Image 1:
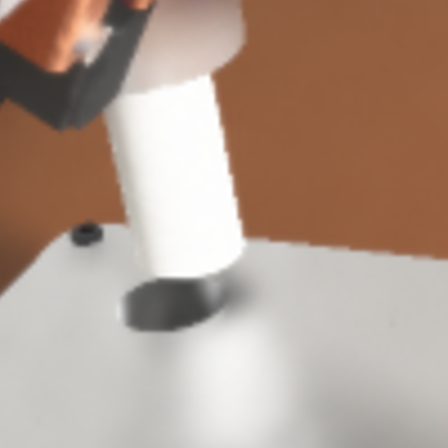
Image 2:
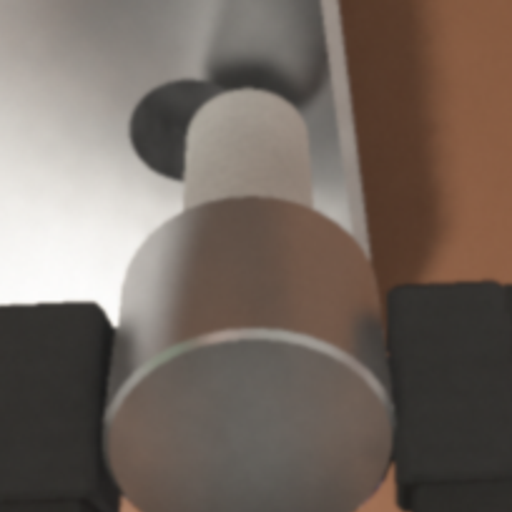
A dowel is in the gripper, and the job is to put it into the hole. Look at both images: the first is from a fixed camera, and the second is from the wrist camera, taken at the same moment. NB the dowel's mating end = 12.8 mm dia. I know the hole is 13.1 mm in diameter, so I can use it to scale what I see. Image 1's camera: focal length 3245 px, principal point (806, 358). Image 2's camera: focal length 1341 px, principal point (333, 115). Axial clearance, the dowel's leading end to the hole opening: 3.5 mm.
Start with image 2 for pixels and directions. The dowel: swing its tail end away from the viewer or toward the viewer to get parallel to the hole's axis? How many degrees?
away, 1.0 degrees
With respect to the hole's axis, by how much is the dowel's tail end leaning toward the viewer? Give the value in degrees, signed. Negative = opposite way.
1.0
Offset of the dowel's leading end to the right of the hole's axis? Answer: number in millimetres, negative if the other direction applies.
6
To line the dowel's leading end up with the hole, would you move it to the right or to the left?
left
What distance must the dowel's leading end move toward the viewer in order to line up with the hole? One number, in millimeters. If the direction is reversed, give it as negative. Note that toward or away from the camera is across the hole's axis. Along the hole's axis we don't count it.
-1
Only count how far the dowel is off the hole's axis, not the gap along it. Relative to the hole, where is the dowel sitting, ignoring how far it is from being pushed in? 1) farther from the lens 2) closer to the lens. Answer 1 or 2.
2
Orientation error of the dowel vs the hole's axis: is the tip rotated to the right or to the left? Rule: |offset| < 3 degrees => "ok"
ok
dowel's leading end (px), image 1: (190, 251)
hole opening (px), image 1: (171, 303)
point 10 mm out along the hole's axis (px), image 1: (156, 230)
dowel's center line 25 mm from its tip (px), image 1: (151, 66)
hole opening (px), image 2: (190, 132)
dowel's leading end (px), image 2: (247, 142)
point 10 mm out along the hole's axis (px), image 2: (187, 183)
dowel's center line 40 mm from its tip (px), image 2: (250, 401)
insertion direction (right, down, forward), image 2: [-0.06, -0.52, 0.85]
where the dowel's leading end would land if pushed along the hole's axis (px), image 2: (247, 124)
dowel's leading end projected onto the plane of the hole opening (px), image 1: (195, 276)
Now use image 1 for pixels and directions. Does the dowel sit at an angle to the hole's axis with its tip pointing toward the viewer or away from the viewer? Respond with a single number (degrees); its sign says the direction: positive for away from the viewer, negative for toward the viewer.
-0.7
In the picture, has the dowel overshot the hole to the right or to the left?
It has overshot to the right.
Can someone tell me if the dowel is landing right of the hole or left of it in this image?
It's landing right of it.
